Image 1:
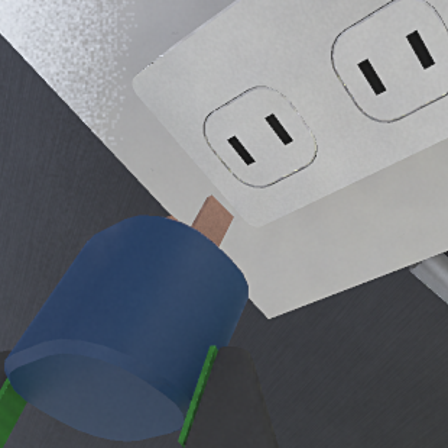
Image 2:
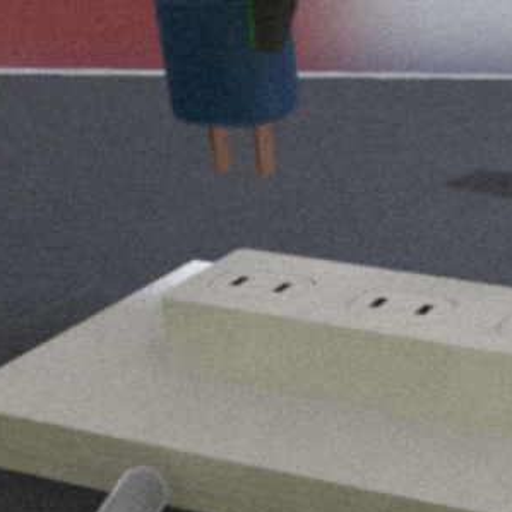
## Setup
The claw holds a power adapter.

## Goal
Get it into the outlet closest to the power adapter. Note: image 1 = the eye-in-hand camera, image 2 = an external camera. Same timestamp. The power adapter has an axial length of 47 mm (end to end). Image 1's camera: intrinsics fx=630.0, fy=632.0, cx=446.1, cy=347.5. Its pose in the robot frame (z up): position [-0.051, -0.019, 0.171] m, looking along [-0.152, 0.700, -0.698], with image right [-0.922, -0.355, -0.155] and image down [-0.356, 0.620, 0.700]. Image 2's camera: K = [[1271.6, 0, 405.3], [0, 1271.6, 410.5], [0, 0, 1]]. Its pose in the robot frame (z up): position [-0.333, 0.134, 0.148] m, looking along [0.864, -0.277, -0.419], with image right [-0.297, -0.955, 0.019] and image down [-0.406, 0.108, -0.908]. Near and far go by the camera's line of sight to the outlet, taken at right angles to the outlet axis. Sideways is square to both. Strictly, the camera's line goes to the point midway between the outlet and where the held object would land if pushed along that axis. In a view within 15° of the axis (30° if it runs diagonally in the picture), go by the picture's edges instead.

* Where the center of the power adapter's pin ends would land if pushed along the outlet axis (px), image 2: (249,283)
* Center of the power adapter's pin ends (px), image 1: (200,215)
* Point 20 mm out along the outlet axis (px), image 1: (227,183)
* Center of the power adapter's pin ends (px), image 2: (245,173)
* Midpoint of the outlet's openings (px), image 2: (261,284)
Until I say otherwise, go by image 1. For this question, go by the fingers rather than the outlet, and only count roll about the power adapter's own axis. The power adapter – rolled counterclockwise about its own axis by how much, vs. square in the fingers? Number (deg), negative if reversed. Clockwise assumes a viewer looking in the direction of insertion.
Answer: 27
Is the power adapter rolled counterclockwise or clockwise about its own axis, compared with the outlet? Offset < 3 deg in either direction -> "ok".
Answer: ok
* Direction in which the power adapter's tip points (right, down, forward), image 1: [0.13, -0.79, 0.60]
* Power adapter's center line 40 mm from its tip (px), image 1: (117,367)
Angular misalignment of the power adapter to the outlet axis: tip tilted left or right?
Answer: Left
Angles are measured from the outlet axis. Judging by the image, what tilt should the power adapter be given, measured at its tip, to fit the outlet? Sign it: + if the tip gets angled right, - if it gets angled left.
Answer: 6°
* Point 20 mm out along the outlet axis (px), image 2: (258,211)
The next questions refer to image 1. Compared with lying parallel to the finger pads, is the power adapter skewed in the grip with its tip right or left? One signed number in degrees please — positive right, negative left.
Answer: 6
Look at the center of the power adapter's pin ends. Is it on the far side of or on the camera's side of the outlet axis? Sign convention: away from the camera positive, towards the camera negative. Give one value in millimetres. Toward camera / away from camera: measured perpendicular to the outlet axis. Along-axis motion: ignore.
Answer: 3
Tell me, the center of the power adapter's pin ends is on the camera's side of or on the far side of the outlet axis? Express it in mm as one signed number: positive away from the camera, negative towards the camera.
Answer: 3
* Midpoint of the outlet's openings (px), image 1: (259,140)
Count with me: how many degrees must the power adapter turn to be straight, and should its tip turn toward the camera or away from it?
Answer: 5 degrees, away from the camera.
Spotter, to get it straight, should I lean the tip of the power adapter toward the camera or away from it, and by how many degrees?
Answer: Away from the camera, 5°
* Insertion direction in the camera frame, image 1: [0.15, -0.70, 0.70]
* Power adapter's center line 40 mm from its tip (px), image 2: (223,14)
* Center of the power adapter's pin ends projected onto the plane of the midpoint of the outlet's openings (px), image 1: (252,148)
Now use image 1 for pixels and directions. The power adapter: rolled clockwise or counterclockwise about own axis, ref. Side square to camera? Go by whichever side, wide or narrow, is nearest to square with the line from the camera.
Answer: Clockwise
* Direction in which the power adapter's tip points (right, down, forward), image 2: [0.07, 0.86, 0.51]
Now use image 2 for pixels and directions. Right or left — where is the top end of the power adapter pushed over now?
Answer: It is pushed over to the left.
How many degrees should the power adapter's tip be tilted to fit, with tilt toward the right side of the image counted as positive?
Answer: -6°
